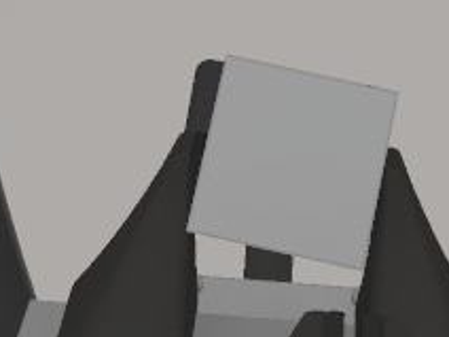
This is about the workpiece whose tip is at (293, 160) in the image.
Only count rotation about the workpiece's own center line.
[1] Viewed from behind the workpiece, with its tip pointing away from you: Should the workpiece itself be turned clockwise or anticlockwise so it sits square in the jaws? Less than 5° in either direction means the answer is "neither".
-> clockwise
